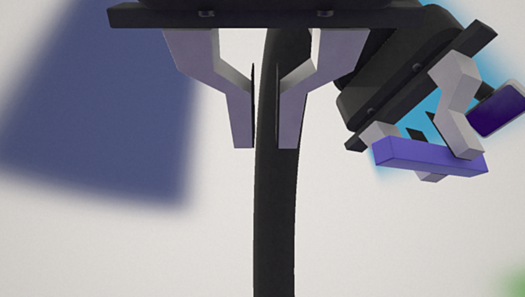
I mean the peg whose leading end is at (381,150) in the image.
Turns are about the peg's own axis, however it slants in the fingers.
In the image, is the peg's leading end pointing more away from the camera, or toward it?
Toward
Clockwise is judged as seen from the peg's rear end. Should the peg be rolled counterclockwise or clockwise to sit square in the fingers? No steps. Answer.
Clockwise
